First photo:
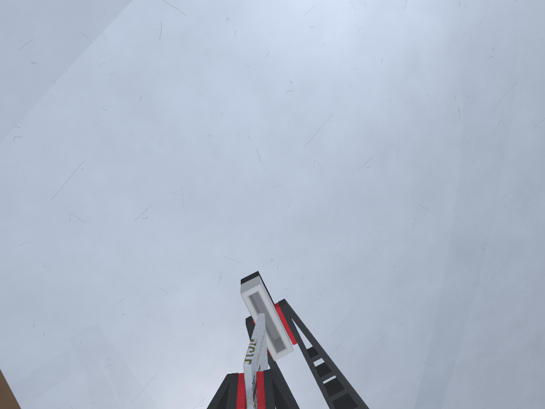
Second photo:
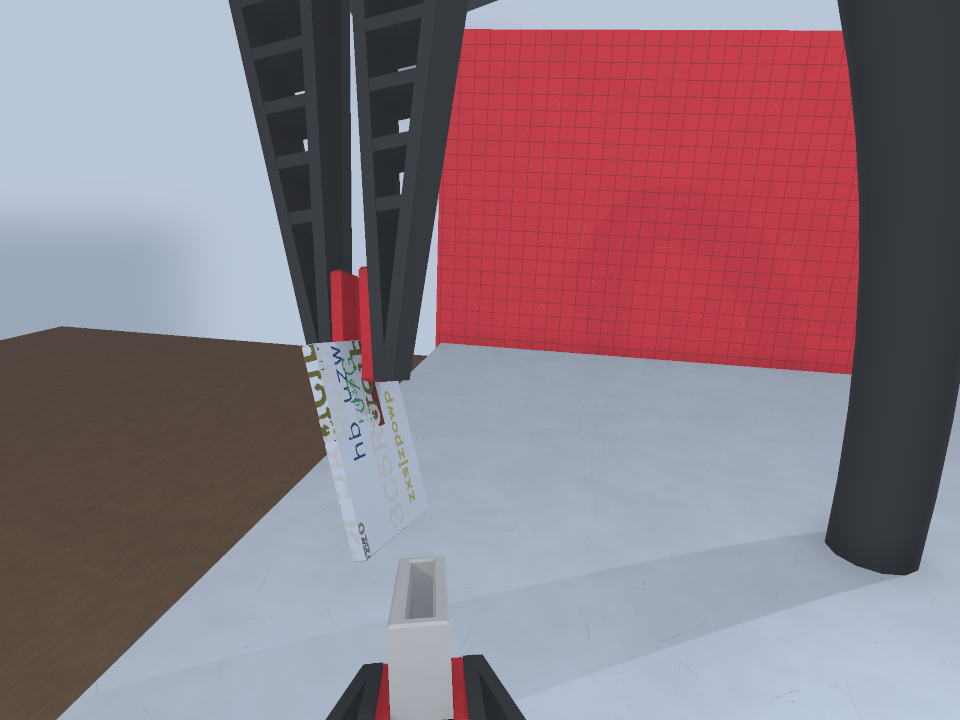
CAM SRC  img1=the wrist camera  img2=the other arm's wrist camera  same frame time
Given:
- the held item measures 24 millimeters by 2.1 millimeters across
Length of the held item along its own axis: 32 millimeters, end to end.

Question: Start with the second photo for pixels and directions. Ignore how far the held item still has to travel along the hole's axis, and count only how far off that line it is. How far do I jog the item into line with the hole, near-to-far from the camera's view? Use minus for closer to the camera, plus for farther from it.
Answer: +2.5 mm
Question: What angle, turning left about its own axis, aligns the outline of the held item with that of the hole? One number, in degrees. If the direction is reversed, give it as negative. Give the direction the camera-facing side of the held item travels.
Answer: -22.2
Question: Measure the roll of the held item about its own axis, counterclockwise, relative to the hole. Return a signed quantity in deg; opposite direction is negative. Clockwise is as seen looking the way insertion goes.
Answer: -22.2
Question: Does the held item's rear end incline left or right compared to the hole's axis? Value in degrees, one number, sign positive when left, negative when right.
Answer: 11.2
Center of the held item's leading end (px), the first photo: (263, 343)
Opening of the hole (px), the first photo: (267, 323)
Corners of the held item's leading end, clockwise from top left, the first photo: (258, 313), (264, 312), (268, 374), (263, 374)
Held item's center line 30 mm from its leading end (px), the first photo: (251, 400)
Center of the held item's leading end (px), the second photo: (396, 532)
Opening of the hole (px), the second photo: (420, 584)
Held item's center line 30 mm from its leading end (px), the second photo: (352, 353)
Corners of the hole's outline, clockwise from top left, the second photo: (410, 560), (432, 558), (433, 615), (404, 618)
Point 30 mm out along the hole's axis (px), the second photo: (413, 405)
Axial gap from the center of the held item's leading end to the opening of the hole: 9.6 mm
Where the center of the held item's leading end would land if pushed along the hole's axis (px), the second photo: (398, 592)
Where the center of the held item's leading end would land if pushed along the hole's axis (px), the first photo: (262, 333)
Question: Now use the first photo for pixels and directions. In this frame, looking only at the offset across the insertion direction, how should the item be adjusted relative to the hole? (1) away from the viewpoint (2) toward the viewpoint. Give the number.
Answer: 2
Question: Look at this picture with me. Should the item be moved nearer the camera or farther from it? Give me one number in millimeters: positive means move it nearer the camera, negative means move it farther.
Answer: +3.6 mm
